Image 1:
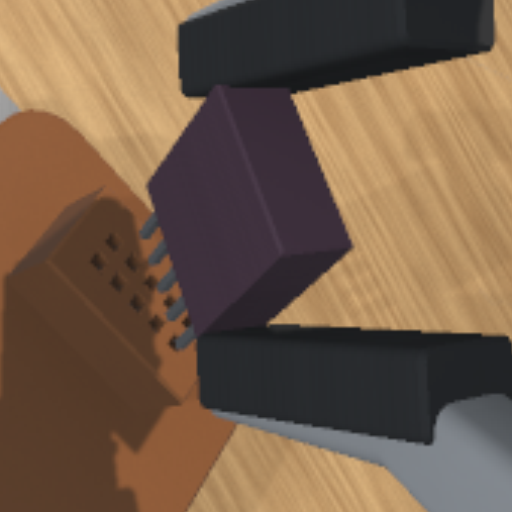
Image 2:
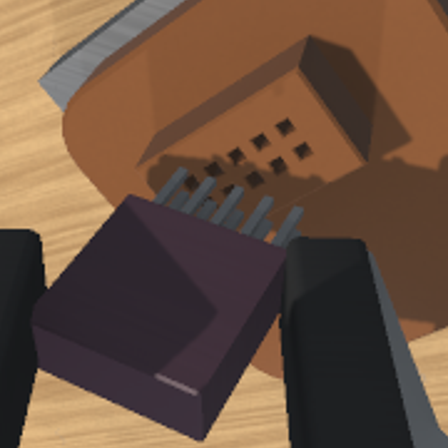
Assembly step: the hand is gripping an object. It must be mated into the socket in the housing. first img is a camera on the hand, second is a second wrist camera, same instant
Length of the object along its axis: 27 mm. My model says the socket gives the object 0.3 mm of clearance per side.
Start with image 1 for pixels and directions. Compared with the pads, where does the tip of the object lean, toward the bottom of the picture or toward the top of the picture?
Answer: down

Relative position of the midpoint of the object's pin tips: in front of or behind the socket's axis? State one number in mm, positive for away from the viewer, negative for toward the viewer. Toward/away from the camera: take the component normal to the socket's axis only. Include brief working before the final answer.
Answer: Image 1: tip at [175, 287], socket at [146, 293]
Image 2: tip at [239, 202], socket at [245, 168]
Let g be the gap along the axis, d the offset away from image 1's camera, and s the offset downward in image 1
s ≈ 0.5 mm
In image 1 it looks 3.4 mm out along the axis: 0.61 g + 0.79 d = 3.4
In image 2 it looks 3.8 mm out along the axis: 0.52 g - 0.77 d - 0.37 s = 3.8
Solving: g = 6.5 mm, d = -0.8 mm
Answer: -0.8

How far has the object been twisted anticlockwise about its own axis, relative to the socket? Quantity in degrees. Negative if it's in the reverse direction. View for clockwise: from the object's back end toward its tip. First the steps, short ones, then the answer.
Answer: Across its tip, its midline runs from [156, 229] to [195, 347]
Matched to the socket, that would run from [122, 247] to [228, 326]
So it's rolled about 41° clockwise
Answer: -41

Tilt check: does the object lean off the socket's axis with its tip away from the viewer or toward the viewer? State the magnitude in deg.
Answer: 8° away

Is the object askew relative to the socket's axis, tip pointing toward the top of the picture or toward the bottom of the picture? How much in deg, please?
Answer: 16° down

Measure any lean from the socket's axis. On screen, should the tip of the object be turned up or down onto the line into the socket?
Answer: up
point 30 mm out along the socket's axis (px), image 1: [324, 230]
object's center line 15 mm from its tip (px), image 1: [230, 224]
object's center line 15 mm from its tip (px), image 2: [174, 293]
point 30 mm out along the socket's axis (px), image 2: [183, 332]
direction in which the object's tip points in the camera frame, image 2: [0.47, -0.65, 0.60]
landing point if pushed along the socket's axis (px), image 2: [250, 173]
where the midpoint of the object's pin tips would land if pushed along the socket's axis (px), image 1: [142, 298]

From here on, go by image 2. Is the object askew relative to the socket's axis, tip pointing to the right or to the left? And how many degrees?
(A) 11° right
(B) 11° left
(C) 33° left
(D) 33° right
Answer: A
